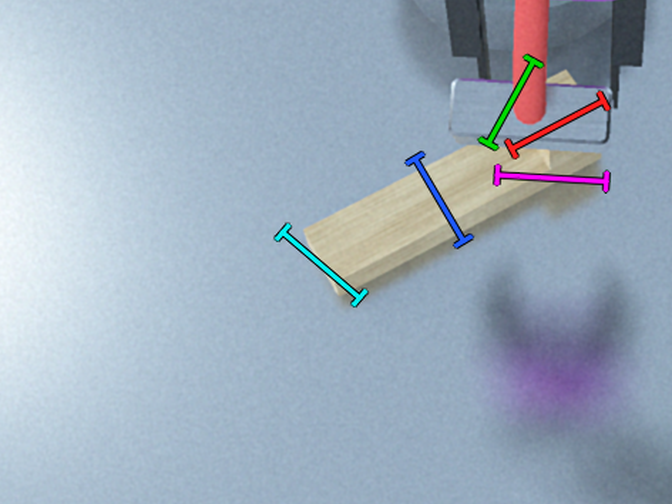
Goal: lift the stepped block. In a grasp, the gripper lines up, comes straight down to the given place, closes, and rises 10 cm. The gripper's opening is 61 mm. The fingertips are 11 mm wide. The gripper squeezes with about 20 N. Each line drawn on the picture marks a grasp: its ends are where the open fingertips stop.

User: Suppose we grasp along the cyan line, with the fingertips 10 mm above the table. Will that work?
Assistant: No
